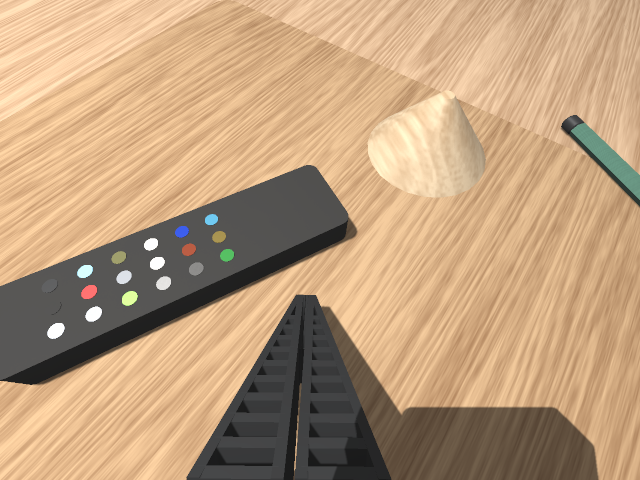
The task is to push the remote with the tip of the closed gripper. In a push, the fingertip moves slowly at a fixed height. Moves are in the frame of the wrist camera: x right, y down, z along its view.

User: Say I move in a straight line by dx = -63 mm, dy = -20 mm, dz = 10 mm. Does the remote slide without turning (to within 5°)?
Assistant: Yes

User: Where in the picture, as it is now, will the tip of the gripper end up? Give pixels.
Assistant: [183, 266]

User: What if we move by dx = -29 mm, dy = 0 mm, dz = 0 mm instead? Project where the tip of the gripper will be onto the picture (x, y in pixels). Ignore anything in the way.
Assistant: [245, 309]

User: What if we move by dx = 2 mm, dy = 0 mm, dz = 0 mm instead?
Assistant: [309, 309]

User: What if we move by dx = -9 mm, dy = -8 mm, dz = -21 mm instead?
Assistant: [282, 302]

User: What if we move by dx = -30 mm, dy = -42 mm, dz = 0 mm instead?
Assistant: [243, 222]
